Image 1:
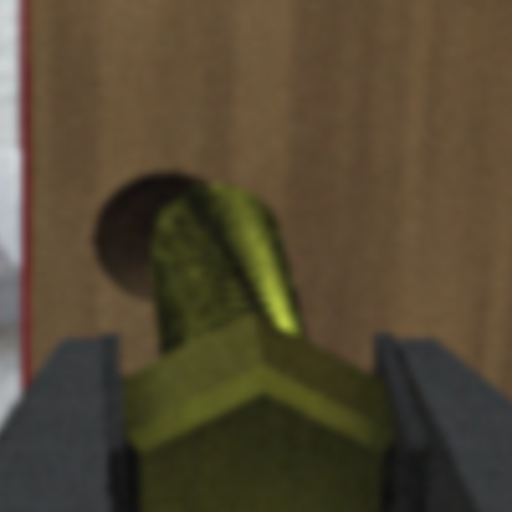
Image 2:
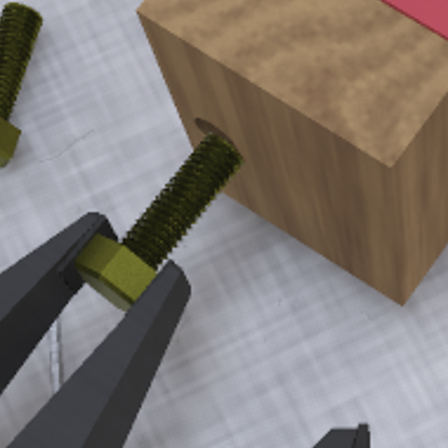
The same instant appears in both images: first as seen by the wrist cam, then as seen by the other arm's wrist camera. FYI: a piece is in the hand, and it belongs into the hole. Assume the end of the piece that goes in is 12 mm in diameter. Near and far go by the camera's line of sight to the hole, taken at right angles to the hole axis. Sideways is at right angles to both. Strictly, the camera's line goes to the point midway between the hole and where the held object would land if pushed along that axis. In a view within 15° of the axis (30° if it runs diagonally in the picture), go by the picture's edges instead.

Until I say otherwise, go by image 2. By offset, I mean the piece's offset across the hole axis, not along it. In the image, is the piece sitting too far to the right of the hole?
Yes
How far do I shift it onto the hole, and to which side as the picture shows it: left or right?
3.9 mm to the left
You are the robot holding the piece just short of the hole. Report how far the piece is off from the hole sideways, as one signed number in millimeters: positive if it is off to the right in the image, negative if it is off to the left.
+3.9 mm
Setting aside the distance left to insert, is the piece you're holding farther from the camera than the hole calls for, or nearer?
Nearer
